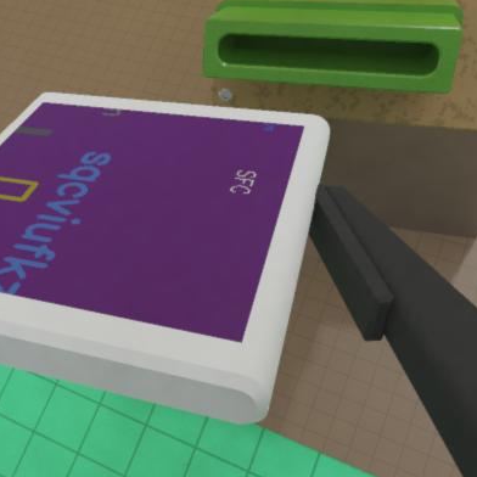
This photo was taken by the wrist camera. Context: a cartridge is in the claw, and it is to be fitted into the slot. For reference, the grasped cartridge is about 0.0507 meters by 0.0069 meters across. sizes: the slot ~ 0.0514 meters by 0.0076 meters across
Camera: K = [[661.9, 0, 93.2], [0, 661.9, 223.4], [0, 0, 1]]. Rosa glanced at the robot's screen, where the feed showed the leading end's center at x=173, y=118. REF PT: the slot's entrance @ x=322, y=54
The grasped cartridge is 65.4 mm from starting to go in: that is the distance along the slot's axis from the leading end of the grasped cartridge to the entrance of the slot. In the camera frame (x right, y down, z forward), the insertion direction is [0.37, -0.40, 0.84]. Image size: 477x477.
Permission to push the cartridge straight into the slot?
Not yet. Tilt the cartridge's rear end 11° up in the image, pivoting on its leading end. Shift the cartridge 19 mm right. Then guide it straight in.
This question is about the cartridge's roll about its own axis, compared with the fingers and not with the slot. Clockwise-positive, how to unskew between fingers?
+3°
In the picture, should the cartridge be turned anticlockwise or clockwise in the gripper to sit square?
clockwise
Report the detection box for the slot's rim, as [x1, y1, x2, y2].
[218, 34, 437, 76]
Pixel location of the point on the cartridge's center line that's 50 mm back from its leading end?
x=52, y=311
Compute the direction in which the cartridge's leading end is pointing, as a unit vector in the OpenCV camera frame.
[0.37, -0.56, 0.74]
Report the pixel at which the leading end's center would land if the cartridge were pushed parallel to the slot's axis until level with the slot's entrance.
x=244, y=49
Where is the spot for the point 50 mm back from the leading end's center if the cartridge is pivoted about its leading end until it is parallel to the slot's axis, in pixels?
x=47, y=243
